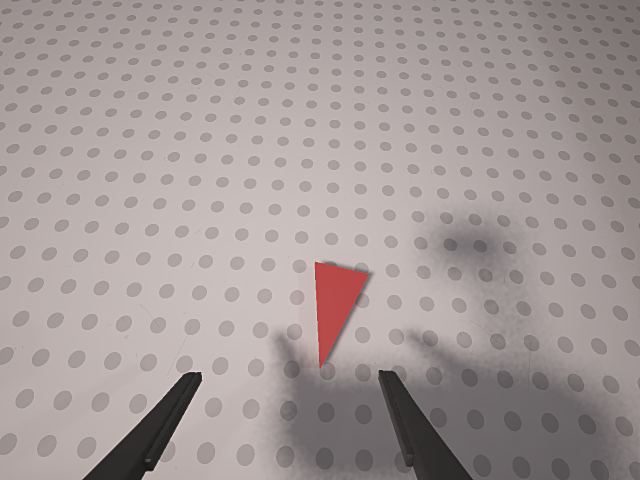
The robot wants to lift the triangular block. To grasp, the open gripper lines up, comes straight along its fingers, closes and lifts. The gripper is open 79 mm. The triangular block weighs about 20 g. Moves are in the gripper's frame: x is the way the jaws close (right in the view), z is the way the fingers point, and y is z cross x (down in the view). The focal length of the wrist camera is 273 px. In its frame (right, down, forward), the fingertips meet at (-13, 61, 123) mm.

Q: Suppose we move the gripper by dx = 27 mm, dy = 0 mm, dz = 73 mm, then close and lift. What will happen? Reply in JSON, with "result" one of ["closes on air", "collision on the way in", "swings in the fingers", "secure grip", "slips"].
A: {"result": "secure grip"}

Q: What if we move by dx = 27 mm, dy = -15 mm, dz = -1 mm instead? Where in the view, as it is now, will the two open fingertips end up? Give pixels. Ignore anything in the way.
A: (260, 346) and (441, 345)

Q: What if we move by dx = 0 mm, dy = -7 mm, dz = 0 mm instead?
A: (200, 362) and (379, 360)

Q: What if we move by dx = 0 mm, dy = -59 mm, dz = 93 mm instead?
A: (245, 215) and (353, 215)

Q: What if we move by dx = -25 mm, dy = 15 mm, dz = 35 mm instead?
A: (185, 355) and (321, 353)

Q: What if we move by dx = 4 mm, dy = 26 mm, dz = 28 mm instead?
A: (233, 380) and (371, 378)

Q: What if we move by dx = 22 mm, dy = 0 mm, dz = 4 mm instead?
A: (253, 368) and (421, 366)

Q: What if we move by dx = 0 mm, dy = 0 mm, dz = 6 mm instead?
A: (207, 366) and (375, 365)

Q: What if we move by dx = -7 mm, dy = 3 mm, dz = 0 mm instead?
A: (186, 382) and (361, 380)
